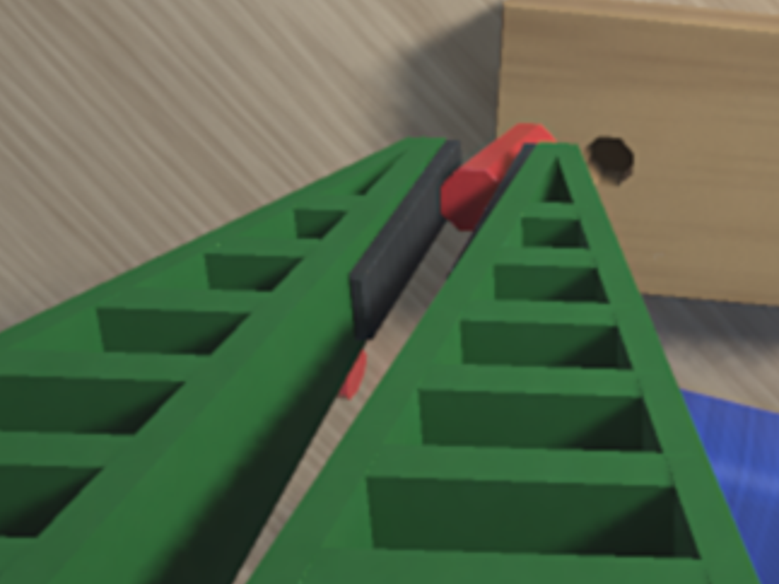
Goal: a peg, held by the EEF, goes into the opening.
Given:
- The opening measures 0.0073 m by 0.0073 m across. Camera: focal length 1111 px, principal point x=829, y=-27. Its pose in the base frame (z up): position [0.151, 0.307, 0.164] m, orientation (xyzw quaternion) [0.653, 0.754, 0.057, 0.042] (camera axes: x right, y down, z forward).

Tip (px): x=528, y=149
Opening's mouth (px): x=608, y=161
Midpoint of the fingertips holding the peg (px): x=494, y=167
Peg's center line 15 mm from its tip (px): x=497, y=178
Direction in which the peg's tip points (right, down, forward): [-0.03, -0.06, 1.00]
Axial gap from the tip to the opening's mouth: 11.8 mm
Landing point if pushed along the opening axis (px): x=550, y=124

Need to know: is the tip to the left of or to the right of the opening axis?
Left

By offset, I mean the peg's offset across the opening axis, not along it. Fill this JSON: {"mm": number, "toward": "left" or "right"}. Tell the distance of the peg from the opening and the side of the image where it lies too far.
{"mm": 8.0, "toward": "left"}

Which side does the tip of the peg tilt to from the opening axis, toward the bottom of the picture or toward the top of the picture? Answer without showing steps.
Down

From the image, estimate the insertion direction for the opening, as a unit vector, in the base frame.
[0.00, 0.00, -1.00]

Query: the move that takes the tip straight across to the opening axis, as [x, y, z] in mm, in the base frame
[4.2, 8.6, 0.0]

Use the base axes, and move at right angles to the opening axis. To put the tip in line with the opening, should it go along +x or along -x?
+x

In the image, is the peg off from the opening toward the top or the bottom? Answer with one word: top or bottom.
top

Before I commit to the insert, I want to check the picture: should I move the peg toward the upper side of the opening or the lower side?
Move it toward the lower side in the picture.
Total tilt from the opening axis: 5 deg
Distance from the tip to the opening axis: 9.6 mm
